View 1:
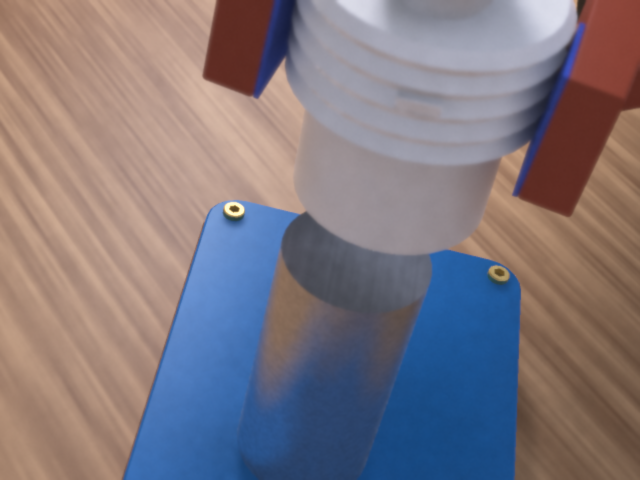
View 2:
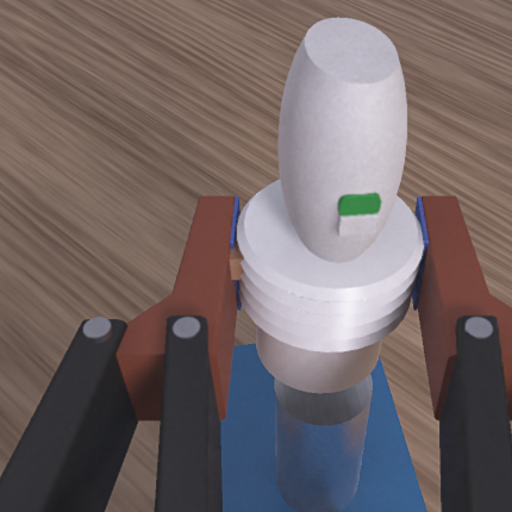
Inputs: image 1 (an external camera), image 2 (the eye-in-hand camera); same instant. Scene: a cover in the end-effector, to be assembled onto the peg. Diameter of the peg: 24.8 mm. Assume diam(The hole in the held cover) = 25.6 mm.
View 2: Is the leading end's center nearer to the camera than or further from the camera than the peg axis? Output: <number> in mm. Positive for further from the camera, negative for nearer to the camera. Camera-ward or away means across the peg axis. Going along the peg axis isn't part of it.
0.5
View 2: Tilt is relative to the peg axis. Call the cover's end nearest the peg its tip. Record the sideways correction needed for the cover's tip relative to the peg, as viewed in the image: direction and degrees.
Right, 2°
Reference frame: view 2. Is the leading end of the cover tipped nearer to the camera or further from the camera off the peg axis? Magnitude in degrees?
0 degrees
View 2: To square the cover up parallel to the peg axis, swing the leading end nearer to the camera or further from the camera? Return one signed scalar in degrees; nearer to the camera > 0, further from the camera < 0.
0
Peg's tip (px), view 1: [357, 256]
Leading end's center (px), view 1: [389, 189]
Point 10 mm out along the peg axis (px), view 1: [370, 210]
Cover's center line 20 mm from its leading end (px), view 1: [415, 82]
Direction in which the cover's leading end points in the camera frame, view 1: [-0.15, 0.73, 0.67]
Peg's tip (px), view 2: [323, 382]
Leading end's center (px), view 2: [318, 341]
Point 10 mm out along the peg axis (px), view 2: [325, 358]
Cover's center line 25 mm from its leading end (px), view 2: [326, 267]
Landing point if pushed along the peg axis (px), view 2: [316, 380]
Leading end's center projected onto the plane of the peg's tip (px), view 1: [366, 262]
